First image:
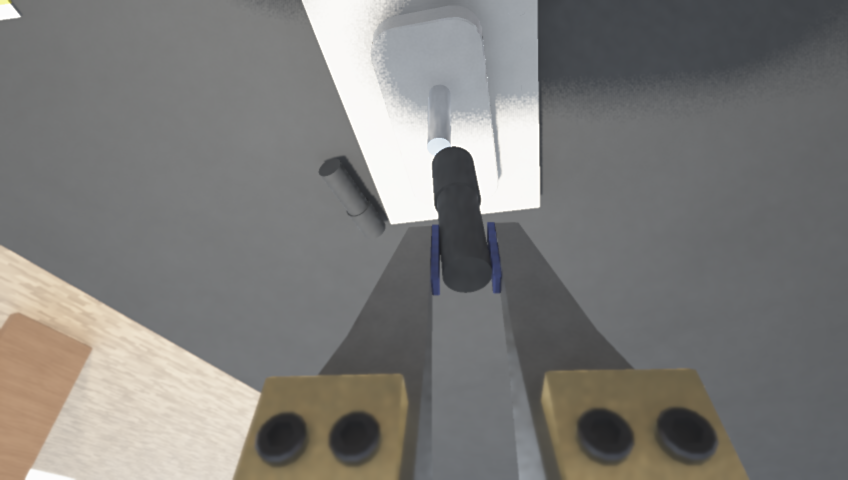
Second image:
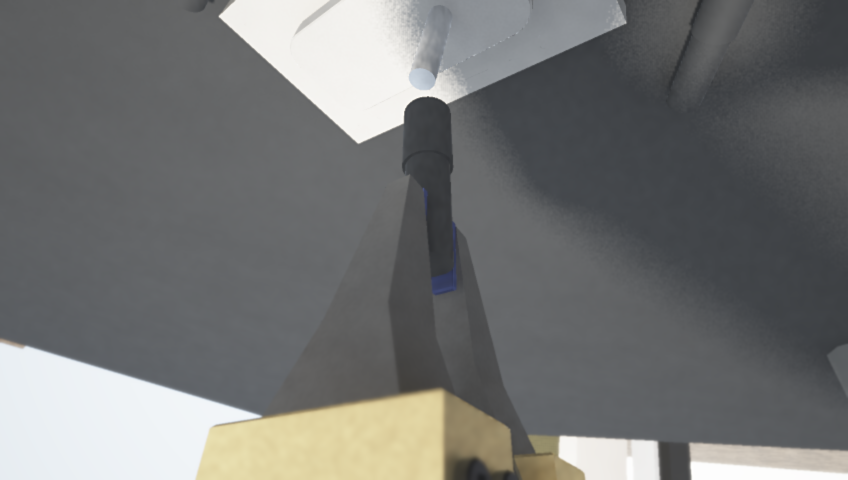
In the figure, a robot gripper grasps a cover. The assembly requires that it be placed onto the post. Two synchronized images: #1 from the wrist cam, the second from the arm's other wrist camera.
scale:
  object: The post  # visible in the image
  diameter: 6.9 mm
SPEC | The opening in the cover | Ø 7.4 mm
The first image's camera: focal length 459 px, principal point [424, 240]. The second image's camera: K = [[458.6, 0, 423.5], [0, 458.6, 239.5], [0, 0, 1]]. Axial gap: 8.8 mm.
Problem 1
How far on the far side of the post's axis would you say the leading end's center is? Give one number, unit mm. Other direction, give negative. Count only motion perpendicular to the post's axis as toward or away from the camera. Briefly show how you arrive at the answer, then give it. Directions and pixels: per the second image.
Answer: The second image: leading end at [427, 114], post at [421, 79]
The first image: leading end at [452, 164], post at [438, 147]
Let g be the gap along the axis, d the offset away from the second image's camera, and s the offset to the right in the second image
s ≈ 3.5 mm
In the second image it looks 7.2 mm out along the axis: 0.67 g + 0.75 d - 0.02 s = 7.2
In the first image it looks 3.8 mm across the axis (right is positive): 0.77 d + 0.63 s = 3.8
Solving: g = 8.5 mm, d = 2.1 mm
=> 2.1
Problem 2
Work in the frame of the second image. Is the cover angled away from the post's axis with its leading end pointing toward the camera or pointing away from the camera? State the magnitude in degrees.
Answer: Away, 5°
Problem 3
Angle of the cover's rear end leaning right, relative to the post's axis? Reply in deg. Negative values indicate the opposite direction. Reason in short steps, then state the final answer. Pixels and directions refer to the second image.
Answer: Leading end at [427, 114]
30 mm back along its center line: [428, 213]
If it were straight, that would be at [400, 214]
The difference has a component of 25.9 px right
At about 4.73 px/mm, that's 25.9 / 4.73 = 5.5 mm
Its rear end leans asin(5.5 / 30) = 11° that way, so its leading end points left
=> 11
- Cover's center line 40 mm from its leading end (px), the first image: [466, 267]
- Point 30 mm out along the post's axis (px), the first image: [438, 228]
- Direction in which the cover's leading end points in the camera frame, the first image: [-0.02, -0.65, 0.76]
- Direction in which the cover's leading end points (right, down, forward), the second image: [0.00, -0.84, 0.54]
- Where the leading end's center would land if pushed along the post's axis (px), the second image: [433, 89]
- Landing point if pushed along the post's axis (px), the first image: [452, 143]
